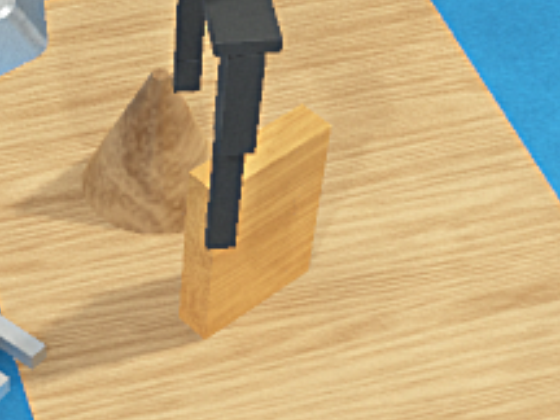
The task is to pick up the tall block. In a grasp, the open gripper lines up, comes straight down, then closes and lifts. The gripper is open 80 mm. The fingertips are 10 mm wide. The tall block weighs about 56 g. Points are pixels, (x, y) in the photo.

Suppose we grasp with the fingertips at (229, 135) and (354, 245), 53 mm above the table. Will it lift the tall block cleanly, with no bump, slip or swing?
Yes
